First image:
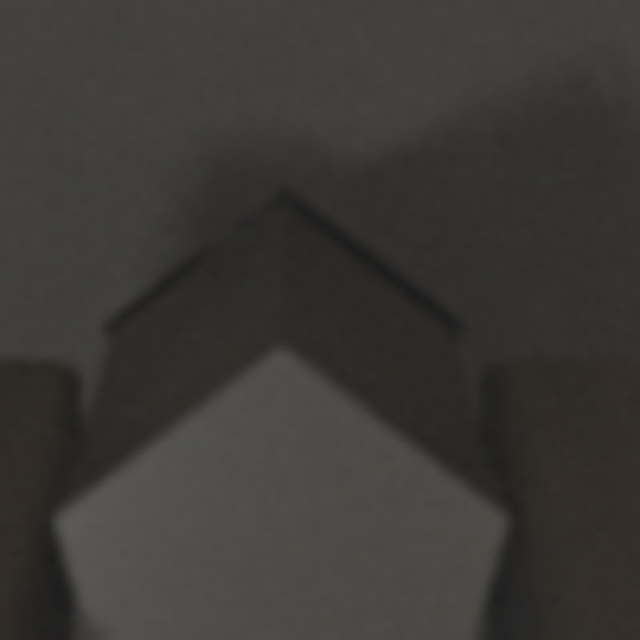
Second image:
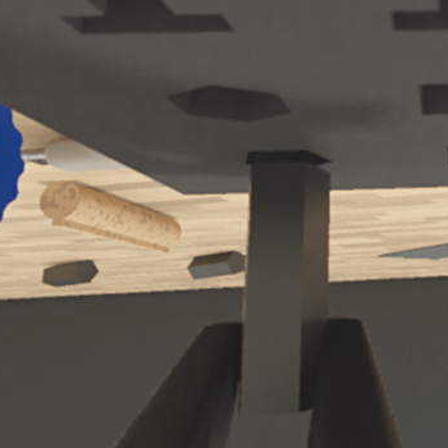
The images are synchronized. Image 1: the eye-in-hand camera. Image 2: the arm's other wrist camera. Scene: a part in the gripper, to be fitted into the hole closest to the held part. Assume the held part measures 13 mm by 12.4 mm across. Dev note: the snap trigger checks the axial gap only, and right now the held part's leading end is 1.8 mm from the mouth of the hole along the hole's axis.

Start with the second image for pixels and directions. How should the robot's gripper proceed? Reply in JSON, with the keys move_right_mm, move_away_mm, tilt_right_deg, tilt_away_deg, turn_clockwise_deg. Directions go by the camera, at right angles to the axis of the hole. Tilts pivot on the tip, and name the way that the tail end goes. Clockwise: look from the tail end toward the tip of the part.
{"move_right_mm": -0.2, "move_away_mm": -0.2, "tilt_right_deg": 0, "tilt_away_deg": 0, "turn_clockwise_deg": 0}
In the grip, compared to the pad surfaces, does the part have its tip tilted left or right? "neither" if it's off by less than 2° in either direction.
neither
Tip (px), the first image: [281, 387]
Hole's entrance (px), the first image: [284, 385]
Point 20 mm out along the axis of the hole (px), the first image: [285, 484]
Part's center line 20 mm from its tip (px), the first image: [281, 488]
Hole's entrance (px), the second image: [286, 159]
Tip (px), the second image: [287, 170]
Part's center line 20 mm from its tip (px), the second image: [282, 298]
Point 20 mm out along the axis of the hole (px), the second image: [282, 287]
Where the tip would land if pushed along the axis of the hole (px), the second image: [287, 160]
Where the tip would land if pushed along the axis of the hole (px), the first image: [281, 380]
